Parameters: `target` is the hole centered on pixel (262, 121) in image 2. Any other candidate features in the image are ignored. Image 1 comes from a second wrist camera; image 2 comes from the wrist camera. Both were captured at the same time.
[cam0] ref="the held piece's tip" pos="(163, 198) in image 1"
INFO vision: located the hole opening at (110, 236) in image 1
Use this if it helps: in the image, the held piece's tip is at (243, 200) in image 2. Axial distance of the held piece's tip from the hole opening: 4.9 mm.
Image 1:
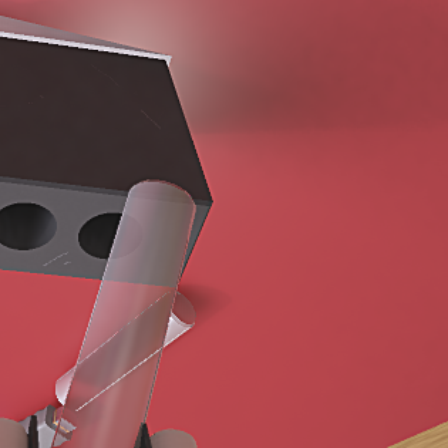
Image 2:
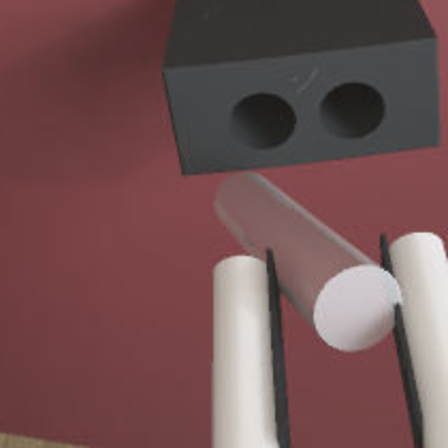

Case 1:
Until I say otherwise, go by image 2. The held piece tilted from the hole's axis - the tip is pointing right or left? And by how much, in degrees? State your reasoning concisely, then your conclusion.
Tip at (243, 200)
50 mm back along its center line: (320, 273)
If it were straight, that would be at (242, 370)
The difference has a component of 78.1 px right
At about 6.07 px/mm, that's 78.1 / 6.07 = 12.9 mm
Its tail end leans asin(12.9 / 50) = 15° that way, so its tip points left
=> 15° left
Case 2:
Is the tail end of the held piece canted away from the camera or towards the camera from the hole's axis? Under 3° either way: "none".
towards
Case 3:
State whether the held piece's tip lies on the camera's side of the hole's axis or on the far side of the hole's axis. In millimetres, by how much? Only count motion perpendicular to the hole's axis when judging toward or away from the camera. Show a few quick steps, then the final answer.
Image 2: tip at (243, 200), hole at (262, 121)
Image 1: tip at (163, 198), hole at (110, 236)
Let g be the gap along the axis, d the offset away from image 2's camera, and s the offset to the right in image 2
s ≈ -4.3 mm
In image 2 it looks 17.5 mm out along the axis: 0.52 g + 0.86 d + 0.02 s = 17.5
In image 1 it looks -6.1 mm out along the axis: 0.72 g - 0.62 d - 0.31 s = -6.1
Solving: g = 4.8 mm, d = 17.6 mm
=> 17.6 mm to the far side
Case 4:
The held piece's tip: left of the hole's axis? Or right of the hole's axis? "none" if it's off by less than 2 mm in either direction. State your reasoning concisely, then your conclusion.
Tip at (243, 200), hole at (262, 121)
Gap along the axis ≈ 4.9 mm
Pushed straight in, it lands at (244, 187)
Its miss has a component of 19.3 px left
Scale that way ≈ 4.54 px/mm
Offset = 19.3 / 4.54 = 4.3 mm
=> left
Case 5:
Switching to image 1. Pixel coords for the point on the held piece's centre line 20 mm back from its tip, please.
(139, 285)
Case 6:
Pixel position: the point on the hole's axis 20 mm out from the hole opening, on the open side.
(121, 309)
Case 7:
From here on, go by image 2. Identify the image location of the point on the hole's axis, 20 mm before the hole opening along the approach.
(264, 174)
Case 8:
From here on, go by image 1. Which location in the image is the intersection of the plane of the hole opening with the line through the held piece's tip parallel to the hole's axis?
(159, 182)
